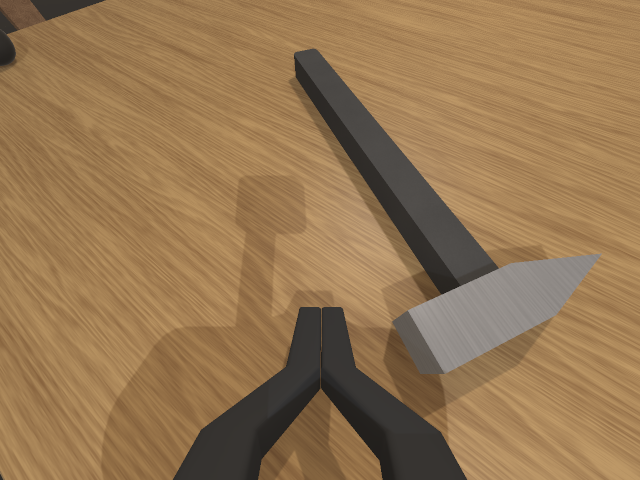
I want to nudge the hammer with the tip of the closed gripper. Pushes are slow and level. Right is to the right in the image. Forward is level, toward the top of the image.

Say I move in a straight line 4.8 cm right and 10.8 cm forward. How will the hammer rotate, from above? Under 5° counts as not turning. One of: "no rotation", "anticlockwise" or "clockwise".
clockwise
